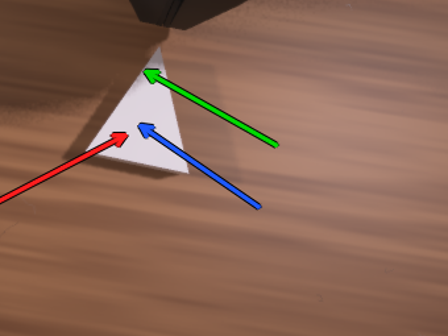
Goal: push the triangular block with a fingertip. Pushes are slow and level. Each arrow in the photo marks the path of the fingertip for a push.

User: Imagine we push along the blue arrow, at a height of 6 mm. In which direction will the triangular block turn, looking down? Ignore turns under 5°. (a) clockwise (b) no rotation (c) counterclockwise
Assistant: a
